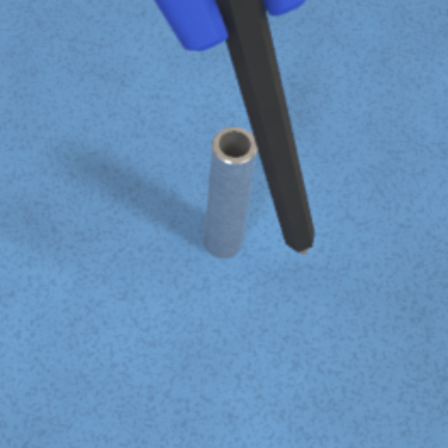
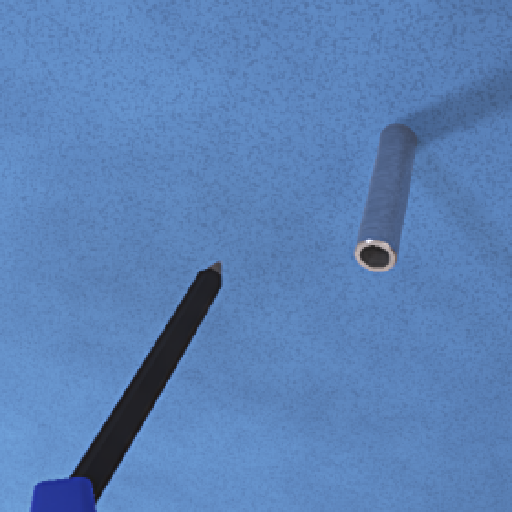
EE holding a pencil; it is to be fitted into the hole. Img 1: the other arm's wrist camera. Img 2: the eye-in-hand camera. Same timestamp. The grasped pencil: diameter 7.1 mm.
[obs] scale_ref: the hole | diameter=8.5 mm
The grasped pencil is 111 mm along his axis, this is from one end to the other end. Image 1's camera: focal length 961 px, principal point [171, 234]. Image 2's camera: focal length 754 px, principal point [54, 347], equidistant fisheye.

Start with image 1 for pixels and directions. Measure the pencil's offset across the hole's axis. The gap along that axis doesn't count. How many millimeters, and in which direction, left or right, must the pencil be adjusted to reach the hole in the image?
22 mm, left
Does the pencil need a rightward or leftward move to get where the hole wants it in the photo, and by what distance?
Leftward, 22 mm
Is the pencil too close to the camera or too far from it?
Too close
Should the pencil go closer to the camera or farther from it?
Farther
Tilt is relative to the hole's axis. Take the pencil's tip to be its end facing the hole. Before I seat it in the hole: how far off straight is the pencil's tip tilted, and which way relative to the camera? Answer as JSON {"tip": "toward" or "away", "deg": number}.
{"tip": "away", "deg": 7}
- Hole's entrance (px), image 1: [234, 144]
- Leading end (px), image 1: [304, 253]
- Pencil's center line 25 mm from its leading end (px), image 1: [292, 206]
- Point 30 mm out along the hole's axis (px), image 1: [243, 70]
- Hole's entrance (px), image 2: [375, 256]
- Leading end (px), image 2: [220, 261]
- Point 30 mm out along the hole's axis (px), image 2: [354, 345]
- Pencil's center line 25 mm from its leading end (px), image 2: [189, 314]
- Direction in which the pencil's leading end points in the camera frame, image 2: [0.46, -0.60, 0.65]
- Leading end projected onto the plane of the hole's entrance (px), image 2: [231, 235]
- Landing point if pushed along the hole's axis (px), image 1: [298, 274]
